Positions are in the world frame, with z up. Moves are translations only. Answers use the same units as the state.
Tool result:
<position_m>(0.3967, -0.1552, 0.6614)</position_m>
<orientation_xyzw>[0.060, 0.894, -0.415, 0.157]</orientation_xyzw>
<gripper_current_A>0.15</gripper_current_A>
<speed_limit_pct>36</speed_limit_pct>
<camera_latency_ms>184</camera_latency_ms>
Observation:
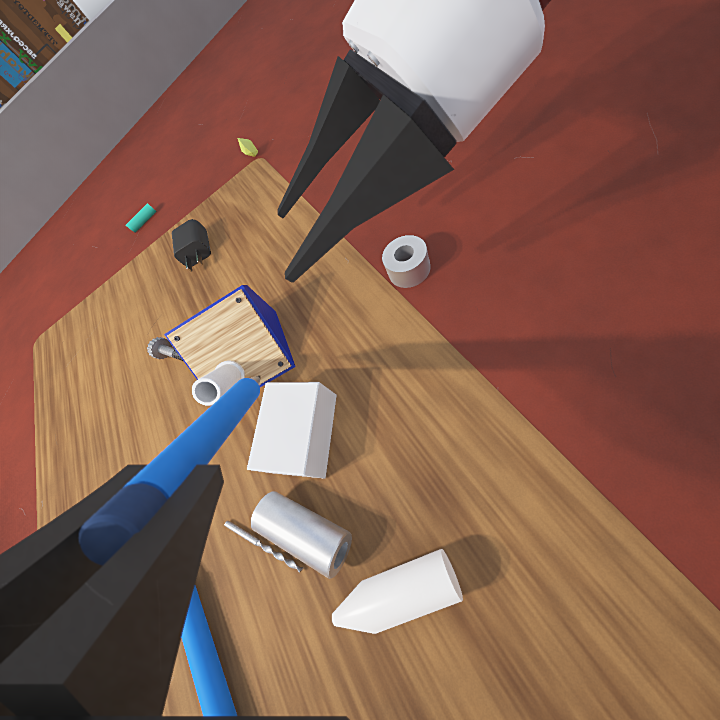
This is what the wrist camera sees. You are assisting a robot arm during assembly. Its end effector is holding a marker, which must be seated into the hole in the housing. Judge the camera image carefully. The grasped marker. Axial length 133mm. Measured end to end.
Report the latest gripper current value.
0.15 A
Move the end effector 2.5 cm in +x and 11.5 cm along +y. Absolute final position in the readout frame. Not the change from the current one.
(0.4217, -0.0402, 0.6614)
